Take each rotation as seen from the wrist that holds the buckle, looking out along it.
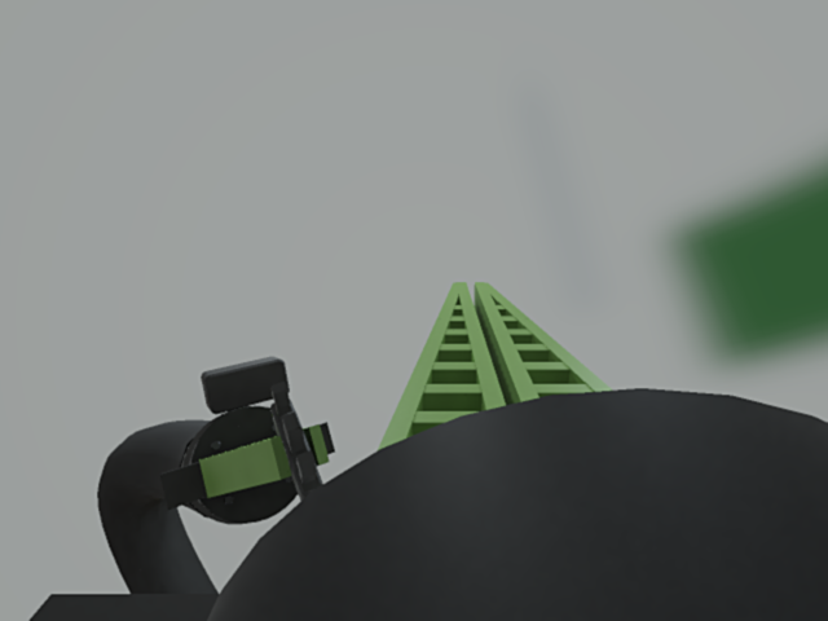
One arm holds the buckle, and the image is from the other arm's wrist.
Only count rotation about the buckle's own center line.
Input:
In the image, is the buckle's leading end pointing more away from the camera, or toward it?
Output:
toward
